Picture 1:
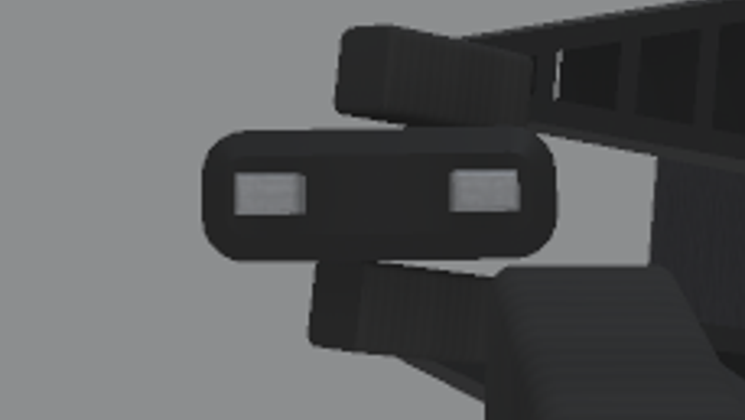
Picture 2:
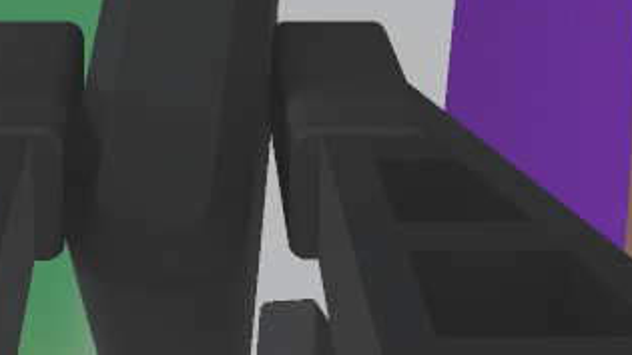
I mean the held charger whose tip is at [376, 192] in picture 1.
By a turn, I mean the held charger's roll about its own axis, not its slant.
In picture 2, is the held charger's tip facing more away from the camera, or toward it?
Away

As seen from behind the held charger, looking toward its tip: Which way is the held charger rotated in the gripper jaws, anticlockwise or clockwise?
Clockwise

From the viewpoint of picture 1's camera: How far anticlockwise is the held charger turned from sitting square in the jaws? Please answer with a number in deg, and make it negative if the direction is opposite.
8

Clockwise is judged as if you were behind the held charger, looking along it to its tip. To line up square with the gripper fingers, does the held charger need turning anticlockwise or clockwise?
Anticlockwise

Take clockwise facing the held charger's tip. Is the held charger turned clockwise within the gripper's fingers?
No
